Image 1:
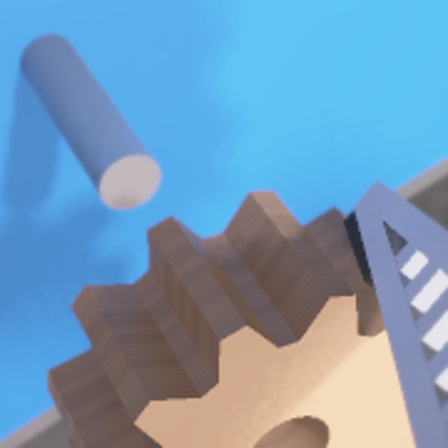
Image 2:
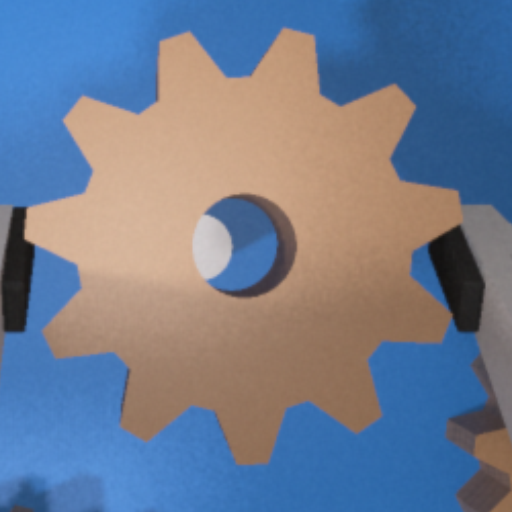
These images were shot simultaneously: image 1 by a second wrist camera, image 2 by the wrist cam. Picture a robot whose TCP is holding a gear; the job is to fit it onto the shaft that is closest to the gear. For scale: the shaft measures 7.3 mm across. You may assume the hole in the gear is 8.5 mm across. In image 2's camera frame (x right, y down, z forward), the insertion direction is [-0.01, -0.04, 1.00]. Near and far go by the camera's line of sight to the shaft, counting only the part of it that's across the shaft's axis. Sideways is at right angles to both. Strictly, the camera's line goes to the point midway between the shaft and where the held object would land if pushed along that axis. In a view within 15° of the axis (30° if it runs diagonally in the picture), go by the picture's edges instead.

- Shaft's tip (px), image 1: (130, 182)
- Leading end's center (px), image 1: (218, 340)
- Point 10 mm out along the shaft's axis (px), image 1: (164, 233)
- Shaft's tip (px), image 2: (198, 247)
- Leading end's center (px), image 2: (231, 244)
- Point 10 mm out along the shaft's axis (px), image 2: (203, 248)
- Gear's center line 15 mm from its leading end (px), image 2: (243, 245)
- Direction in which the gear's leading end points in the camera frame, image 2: [-0.01, -0.04, 1.00]
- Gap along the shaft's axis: 26 mm
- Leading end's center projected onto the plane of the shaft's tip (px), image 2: (215, 242)
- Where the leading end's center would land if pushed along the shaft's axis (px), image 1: (124, 196)

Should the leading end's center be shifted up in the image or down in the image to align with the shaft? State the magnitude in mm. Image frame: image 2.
Down, 1 mm

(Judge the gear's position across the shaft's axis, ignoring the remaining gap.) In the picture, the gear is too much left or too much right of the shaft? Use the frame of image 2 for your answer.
Too much right

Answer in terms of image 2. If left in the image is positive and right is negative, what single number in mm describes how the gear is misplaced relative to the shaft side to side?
-2 mm

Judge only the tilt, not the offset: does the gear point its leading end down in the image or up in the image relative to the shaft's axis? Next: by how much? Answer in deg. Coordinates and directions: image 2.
0°

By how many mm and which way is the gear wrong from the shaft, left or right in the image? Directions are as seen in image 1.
1 mm left

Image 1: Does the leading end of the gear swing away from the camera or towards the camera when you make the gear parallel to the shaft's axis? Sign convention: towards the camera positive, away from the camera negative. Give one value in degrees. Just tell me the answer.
0
